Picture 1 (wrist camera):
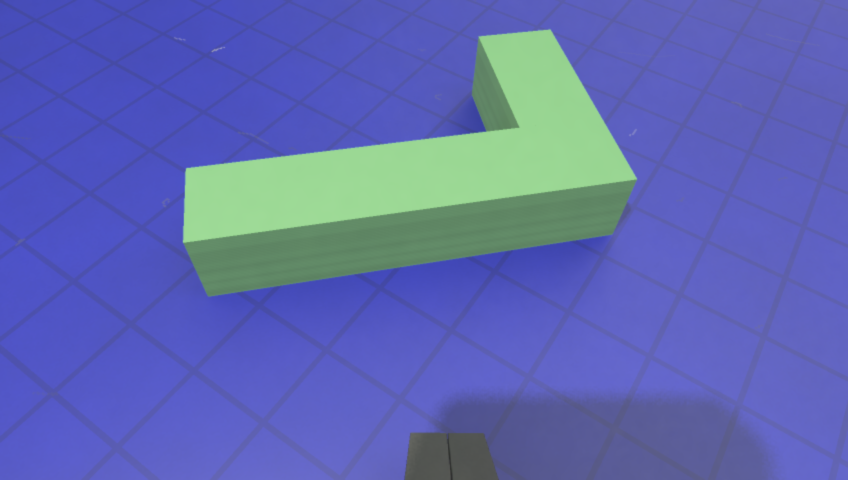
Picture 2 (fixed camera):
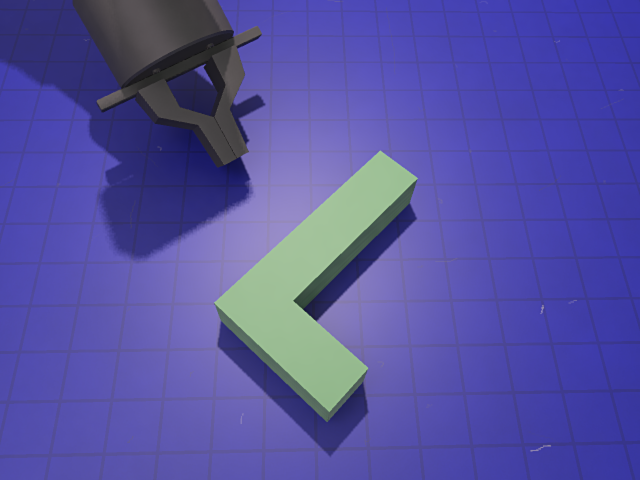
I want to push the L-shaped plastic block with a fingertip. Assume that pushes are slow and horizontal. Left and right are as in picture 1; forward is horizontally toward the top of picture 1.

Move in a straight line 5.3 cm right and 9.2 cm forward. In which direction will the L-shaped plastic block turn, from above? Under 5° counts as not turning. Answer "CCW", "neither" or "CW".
CCW
